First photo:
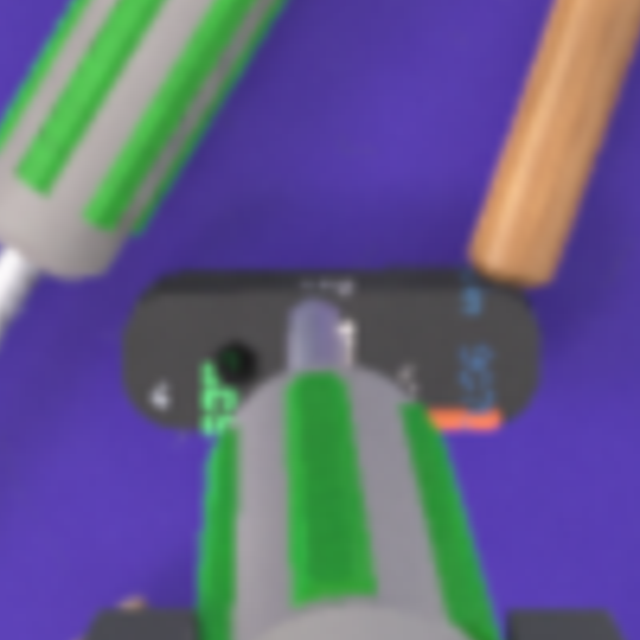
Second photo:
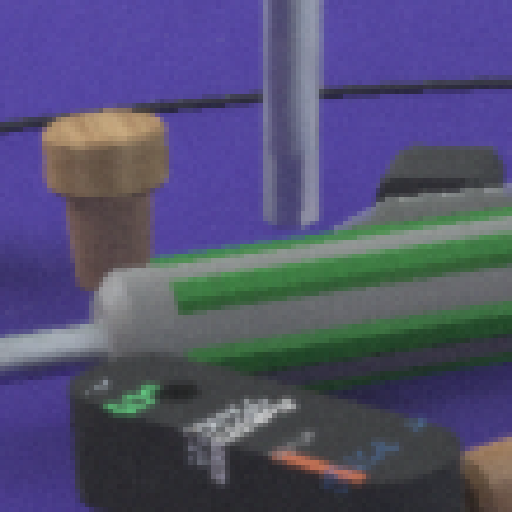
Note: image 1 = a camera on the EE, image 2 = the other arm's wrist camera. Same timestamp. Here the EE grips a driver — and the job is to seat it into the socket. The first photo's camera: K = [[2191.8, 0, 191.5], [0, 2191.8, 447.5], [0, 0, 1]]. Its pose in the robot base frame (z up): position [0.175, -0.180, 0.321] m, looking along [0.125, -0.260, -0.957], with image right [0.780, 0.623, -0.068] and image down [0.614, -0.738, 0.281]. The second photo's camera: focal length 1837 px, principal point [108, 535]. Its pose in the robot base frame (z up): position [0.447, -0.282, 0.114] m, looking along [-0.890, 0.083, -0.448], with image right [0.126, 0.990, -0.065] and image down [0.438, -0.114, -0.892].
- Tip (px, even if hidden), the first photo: [314, 323]
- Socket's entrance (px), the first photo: [236, 365]
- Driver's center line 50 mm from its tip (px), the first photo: [324, 426]
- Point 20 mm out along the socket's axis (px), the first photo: [229, 401]
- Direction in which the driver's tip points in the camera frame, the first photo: [0.03, -0.28, 0.96]
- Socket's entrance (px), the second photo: [177, 392]
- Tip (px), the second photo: [290, 221]
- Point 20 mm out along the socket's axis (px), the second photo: [170, 254]
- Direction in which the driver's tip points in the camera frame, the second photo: [0.04, 0.88, 0.47]
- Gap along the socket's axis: 23.2 mm
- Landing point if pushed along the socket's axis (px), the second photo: [294, 383]
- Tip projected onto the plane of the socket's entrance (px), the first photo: [317, 286]

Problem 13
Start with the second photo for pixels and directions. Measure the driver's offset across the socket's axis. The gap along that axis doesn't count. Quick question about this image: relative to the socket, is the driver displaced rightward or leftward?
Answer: It's displaced rightward.

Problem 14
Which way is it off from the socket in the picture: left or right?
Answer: Right

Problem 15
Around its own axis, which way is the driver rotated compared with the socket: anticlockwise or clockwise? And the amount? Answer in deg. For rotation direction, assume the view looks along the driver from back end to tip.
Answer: Unclear from this view: probably between 12° clockwise and 18° anticlockwise. A closer look or another angle would help.
